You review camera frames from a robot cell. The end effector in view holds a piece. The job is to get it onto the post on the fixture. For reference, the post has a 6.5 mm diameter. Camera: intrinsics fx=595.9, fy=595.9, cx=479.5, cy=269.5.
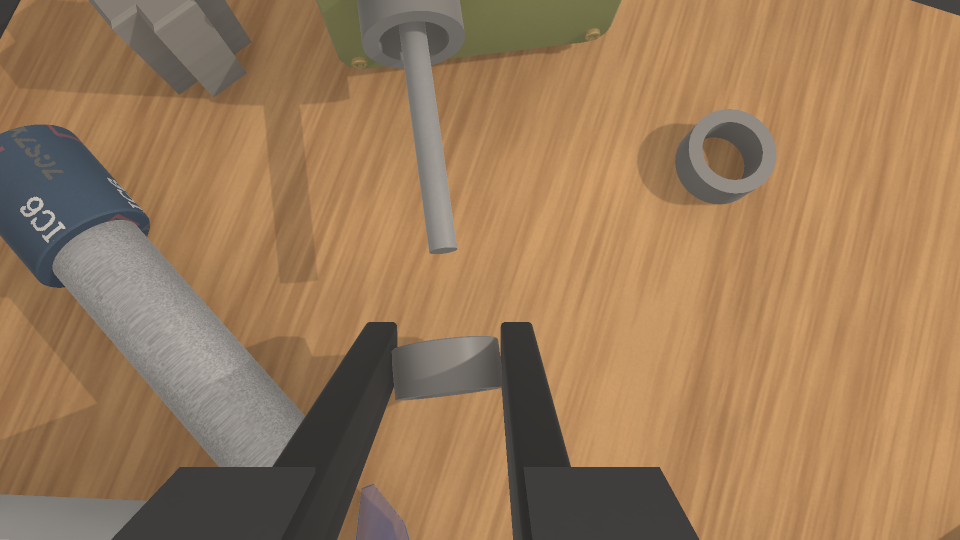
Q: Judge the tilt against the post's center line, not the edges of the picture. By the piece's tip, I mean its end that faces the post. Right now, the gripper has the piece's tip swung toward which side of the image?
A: Right
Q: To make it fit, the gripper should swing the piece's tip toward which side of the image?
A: Left
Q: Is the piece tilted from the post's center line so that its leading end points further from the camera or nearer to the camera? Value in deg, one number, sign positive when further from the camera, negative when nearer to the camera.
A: 4
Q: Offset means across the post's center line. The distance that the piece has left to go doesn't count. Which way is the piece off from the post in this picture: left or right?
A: left
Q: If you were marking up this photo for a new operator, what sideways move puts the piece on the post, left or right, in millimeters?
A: Right, 2.6 mm
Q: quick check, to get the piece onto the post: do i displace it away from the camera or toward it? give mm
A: toward the camera, 6.7 mm
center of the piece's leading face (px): (444, 344)
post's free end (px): (443, 250)
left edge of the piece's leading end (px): (391, 351)
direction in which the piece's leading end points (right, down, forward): [-0.12, -0.96, 0.23]
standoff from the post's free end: 20.9 mm
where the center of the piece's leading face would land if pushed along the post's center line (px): (433, 258)
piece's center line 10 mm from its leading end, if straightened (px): (450, 388)
